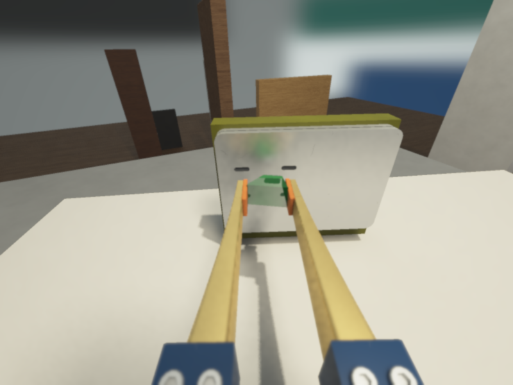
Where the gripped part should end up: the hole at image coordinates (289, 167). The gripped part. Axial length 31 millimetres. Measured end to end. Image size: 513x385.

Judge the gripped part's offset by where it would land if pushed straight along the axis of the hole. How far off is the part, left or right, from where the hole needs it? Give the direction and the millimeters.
12 mm left
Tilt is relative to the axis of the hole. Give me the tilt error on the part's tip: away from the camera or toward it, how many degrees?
Away from the camera, 11°
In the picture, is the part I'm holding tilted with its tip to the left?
No
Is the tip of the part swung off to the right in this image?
Yes.
